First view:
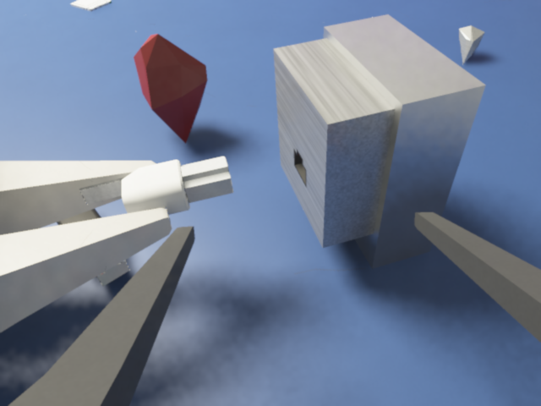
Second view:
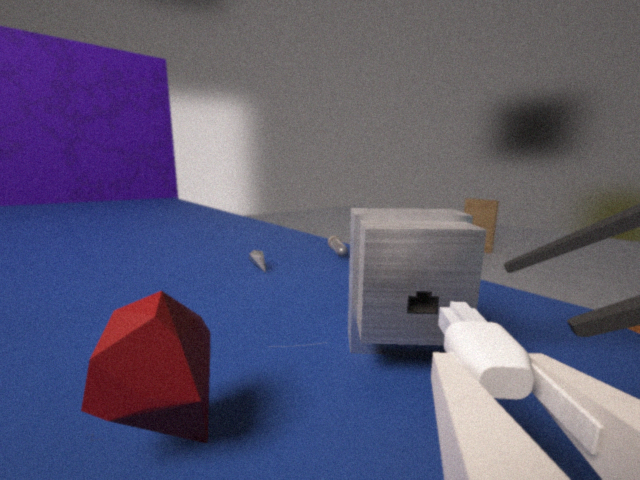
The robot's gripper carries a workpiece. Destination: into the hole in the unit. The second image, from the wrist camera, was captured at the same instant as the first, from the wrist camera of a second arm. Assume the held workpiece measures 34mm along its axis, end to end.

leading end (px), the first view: (229, 174)
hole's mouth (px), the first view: (300, 167)
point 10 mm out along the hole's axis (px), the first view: (273, 174)
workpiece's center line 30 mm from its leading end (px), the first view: (138, 194)
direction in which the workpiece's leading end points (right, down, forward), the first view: [0.97, -0.23, 0.12]
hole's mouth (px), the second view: (422, 305)
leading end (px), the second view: (456, 316)
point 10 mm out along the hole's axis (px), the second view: (430, 315)
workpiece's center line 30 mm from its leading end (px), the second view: (497, 372)
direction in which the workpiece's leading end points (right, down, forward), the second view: [0.08, -0.23, 0.97]
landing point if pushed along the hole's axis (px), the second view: (432, 288)
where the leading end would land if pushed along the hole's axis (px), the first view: (302, 156)
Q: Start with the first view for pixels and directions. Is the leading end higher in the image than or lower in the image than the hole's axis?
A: higher
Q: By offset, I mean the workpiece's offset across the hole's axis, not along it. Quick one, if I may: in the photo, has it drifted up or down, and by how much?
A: Up, 4 mm
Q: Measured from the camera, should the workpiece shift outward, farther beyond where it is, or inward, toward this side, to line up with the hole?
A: Outward
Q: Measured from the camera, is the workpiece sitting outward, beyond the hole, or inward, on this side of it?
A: Inward
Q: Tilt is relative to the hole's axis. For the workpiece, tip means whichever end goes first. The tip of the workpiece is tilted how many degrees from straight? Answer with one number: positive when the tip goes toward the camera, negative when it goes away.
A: +2°
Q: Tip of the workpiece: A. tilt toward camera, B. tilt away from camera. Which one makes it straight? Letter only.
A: B
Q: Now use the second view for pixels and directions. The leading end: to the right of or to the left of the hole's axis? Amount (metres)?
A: right, 0.003 m
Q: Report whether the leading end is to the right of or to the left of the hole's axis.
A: right
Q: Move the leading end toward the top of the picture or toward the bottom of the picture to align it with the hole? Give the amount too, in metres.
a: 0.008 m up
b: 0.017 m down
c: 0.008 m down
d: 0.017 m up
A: c
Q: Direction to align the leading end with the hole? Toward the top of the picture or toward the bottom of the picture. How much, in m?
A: down, 0.008 m
